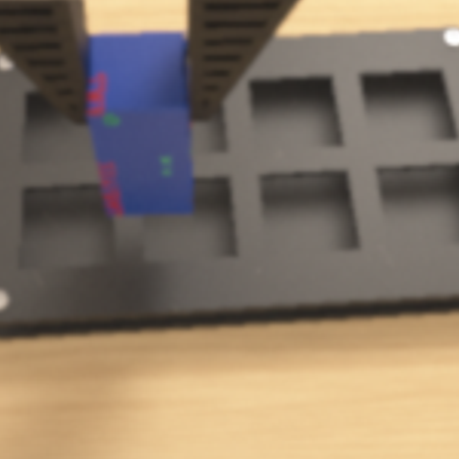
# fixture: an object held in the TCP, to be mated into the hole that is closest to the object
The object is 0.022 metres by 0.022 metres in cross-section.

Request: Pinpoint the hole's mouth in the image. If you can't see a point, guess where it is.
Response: (188, 218)

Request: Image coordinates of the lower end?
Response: (150, 178)

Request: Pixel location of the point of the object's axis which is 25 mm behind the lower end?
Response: (144, 129)

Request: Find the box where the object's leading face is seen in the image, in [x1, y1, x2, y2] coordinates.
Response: [110, 143, 190, 214]

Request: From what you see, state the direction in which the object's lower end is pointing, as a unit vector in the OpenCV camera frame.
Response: [0.03, 0.52, 0.85]

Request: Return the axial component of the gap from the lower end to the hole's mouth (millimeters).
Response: 22.6

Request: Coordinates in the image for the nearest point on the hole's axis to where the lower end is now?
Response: (187, 176)

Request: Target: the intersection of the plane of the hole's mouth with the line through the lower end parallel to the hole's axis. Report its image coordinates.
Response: (153, 220)

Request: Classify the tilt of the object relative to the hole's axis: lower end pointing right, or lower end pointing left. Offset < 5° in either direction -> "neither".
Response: neither

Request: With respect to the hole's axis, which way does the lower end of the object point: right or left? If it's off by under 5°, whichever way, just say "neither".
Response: neither

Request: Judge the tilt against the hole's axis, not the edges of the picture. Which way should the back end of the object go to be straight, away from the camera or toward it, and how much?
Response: Away from the camera, 2 degrees.

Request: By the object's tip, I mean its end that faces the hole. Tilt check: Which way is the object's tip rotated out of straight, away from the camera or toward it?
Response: The tip is rotated 2° away from the camera.

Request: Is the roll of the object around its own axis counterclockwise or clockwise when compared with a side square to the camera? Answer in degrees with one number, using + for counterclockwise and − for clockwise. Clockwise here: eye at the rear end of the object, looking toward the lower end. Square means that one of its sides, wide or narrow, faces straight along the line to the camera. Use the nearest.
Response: -6
